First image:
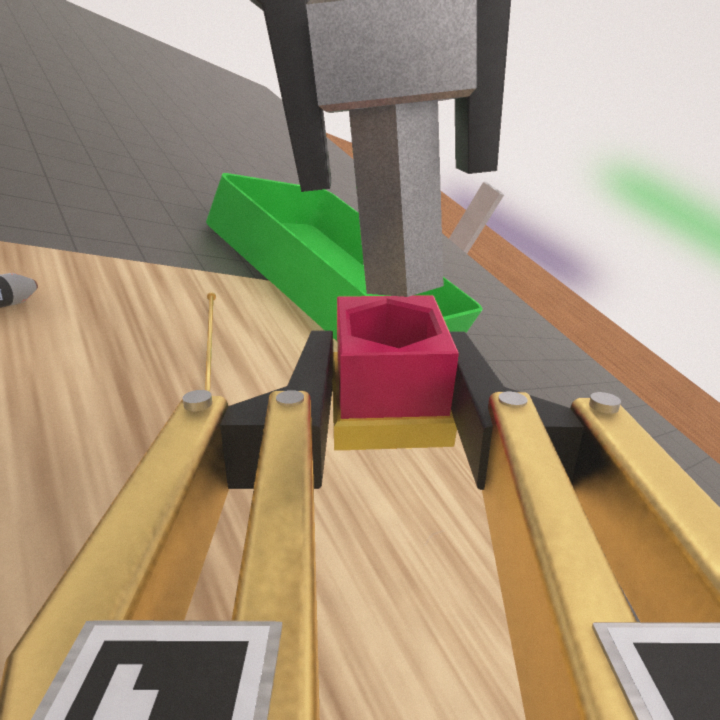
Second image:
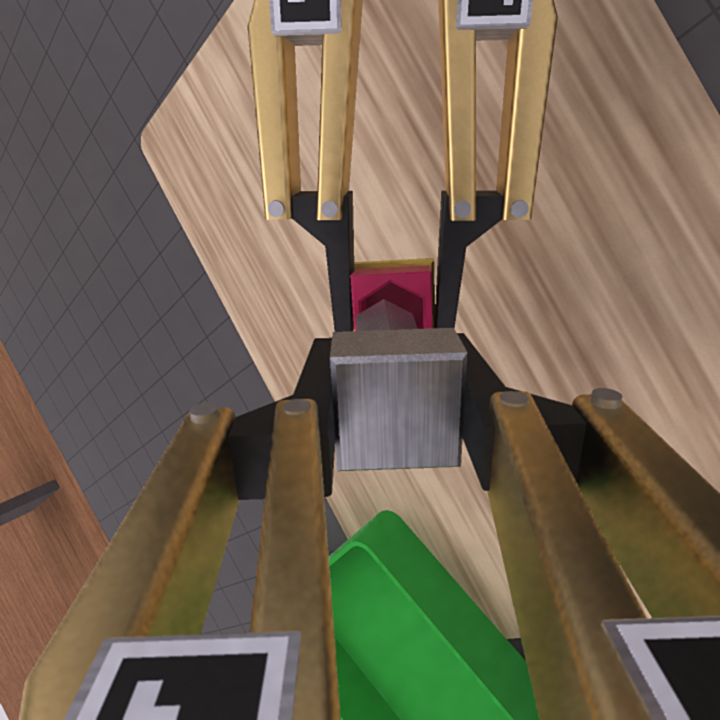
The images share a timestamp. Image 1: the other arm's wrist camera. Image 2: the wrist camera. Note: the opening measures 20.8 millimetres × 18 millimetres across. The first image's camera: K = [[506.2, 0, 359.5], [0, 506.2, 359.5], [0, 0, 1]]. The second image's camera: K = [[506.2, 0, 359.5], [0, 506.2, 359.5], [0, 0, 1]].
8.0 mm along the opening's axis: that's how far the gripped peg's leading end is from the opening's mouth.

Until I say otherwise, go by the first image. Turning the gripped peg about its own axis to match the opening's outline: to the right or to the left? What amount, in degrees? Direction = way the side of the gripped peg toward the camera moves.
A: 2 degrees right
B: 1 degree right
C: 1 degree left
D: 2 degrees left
A

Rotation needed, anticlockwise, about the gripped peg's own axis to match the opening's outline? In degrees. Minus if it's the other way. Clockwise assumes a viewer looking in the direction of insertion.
2

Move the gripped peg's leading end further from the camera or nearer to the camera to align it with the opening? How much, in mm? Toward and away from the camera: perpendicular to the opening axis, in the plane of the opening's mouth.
1.9 mm nearer

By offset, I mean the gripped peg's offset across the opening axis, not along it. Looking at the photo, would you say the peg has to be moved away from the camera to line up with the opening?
No

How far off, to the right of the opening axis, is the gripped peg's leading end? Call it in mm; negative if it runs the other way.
1.7

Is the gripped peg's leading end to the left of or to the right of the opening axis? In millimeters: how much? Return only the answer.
1.7 mm right

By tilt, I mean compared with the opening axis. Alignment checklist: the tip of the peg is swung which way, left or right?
right

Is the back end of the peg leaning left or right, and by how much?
Left, 7°

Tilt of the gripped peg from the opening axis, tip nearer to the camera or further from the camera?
Nearer

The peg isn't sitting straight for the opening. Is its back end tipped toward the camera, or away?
Away
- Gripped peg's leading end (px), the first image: x=402, y=283
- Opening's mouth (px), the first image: x=392, y=321
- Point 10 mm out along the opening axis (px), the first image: x=394, y=277
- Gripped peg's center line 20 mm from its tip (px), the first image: x=396, y=183
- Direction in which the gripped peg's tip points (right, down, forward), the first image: [0.10, 0.90, 0.43]
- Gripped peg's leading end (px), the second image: x=384, y=330
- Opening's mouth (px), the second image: x=392, y=318
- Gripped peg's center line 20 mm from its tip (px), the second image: x=389, y=358
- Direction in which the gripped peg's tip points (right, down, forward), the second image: [-0.01, -0.40, 0.92]
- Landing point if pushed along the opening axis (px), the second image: x=385, y=323
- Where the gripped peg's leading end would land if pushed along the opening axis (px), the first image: x=400, y=317

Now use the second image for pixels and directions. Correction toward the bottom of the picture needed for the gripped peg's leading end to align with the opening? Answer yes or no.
No

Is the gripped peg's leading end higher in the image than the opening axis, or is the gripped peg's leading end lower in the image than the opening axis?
Lower
